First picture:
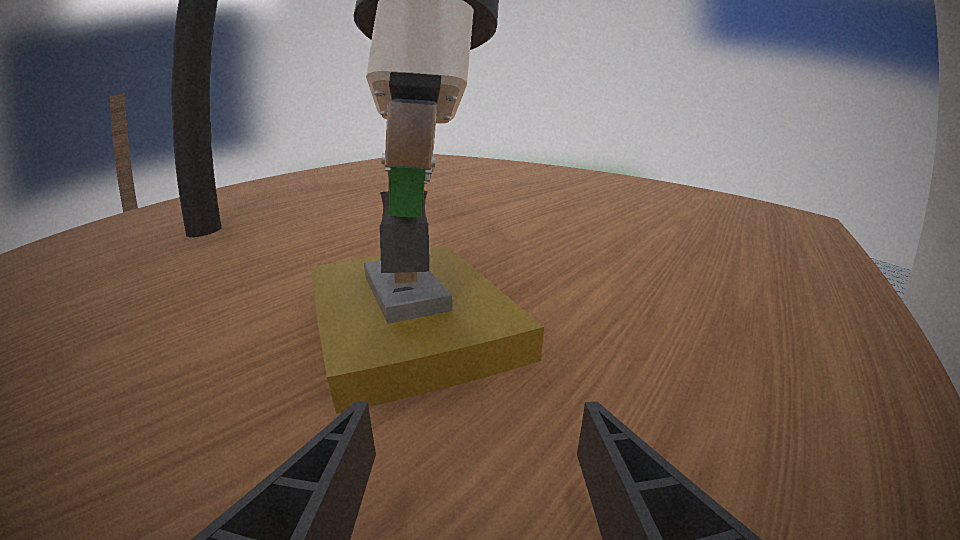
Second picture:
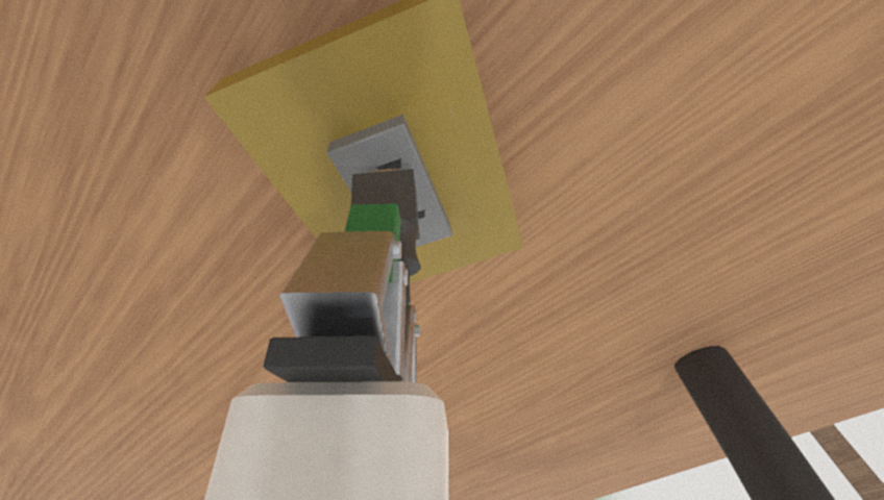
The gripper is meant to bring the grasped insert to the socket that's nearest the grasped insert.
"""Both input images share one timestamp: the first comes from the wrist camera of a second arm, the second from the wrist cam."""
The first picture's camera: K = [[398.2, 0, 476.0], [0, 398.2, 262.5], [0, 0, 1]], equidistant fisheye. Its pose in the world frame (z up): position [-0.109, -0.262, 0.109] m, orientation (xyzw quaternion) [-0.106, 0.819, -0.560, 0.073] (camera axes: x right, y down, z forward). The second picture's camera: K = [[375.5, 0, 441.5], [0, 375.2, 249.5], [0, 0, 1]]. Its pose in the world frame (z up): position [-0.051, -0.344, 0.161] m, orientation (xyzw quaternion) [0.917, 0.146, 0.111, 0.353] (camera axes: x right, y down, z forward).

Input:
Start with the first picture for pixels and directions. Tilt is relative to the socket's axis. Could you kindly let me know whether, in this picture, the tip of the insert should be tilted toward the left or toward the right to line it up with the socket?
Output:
The tip should be tilted toward the right.
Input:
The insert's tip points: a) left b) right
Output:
a
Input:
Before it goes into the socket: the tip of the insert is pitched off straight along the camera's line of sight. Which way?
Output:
Toward the lens
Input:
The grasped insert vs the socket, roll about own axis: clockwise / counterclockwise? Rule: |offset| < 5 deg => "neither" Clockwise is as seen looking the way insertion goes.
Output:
Clockwise
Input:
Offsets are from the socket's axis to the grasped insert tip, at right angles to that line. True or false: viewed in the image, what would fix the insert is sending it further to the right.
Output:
False
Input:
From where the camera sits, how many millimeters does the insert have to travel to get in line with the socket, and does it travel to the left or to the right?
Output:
2 mm, to the left
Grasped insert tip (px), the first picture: [406, 282]
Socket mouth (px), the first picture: [402, 289]
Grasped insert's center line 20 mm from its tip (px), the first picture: [404, 240]
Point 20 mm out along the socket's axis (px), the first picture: [399, 250]
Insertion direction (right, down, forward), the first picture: [0.00, 0.93, 0.36]
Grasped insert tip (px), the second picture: [385, 172]
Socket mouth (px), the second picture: [390, 166]
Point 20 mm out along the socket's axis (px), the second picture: [390, 195]
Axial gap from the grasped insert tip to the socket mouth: 0.003 m
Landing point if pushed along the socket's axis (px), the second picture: [385, 168]
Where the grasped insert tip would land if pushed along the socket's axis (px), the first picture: [406, 288]
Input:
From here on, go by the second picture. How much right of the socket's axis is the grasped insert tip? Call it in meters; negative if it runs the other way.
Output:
-0.002
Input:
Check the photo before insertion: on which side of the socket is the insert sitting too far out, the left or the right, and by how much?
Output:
The left, 2 mm
